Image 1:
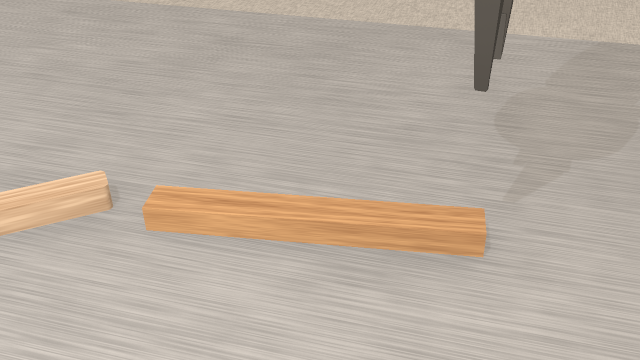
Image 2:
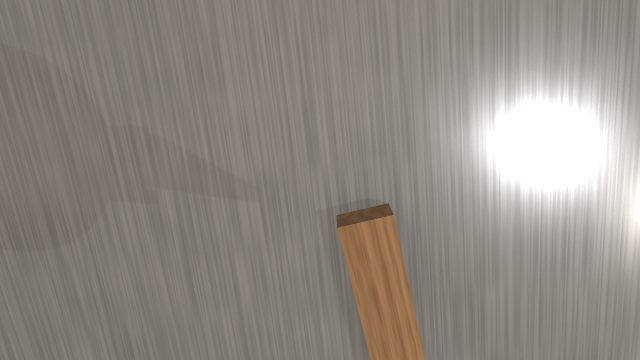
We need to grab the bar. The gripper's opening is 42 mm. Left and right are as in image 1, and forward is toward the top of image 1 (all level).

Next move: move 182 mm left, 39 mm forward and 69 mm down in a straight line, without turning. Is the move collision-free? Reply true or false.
true
